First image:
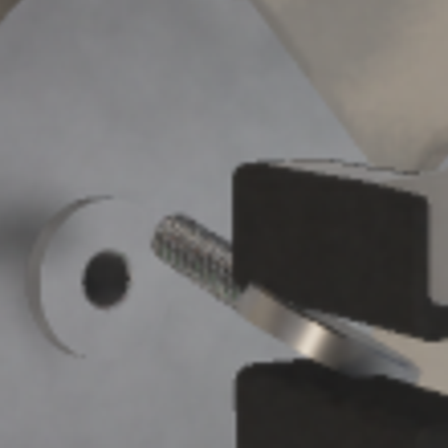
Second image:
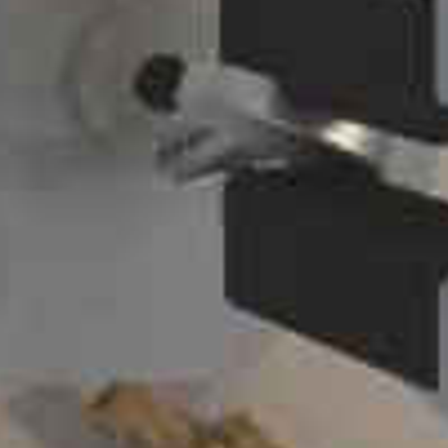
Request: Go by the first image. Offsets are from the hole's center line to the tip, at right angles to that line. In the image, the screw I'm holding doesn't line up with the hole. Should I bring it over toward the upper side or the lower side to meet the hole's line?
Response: lower
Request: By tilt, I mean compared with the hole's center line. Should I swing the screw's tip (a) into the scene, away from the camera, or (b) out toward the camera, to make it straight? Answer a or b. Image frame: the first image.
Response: b
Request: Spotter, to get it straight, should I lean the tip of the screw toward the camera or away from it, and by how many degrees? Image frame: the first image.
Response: Toward the camera, 3°
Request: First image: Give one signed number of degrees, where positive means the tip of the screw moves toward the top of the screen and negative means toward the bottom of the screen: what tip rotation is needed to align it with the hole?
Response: -14
